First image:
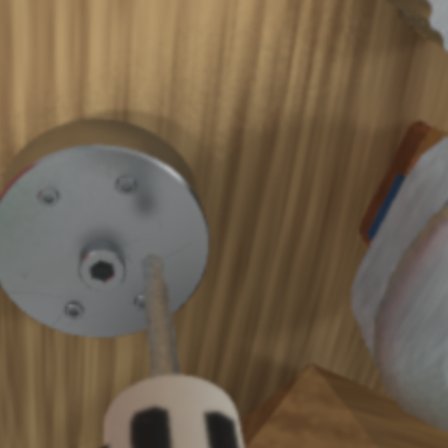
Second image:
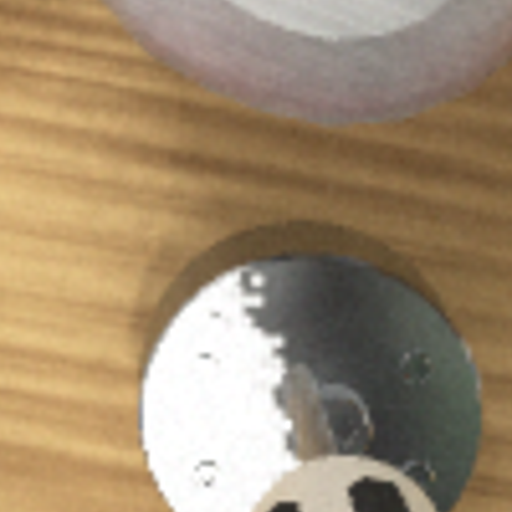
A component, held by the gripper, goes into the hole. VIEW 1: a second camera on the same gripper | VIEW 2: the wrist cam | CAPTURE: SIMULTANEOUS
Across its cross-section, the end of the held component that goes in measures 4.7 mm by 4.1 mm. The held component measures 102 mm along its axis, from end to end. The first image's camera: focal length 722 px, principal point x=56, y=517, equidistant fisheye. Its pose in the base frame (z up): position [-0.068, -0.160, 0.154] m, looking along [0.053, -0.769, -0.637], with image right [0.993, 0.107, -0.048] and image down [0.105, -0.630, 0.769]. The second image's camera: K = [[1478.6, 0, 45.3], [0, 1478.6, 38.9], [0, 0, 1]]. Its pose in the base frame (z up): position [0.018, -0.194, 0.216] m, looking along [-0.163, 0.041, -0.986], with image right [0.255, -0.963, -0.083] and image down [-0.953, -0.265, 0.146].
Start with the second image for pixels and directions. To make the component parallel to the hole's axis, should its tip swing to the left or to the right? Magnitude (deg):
1° right
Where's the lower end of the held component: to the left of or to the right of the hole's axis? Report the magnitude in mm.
3.1 mm left
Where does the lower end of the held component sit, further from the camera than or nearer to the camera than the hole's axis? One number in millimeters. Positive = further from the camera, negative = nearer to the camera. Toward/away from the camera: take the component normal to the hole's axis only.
-11.7
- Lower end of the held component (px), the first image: x=152, y=262
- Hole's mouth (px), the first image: x=102, y=271
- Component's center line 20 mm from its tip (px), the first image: x=159, y=321
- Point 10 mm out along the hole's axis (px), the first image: x=102, y=297
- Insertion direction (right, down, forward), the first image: [0.05, -0.77, 0.64]
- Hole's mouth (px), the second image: x=334, y=432
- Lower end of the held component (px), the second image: x=296, y=379
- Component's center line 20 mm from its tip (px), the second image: x=313, y=441
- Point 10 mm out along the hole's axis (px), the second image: x=342, y=463
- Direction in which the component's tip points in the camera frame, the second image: [0.07, -0.14, 0.99]
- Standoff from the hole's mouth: 8.1 mm
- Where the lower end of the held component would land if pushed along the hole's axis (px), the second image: x=291, y=356
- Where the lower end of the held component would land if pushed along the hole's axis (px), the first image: x=150, y=243
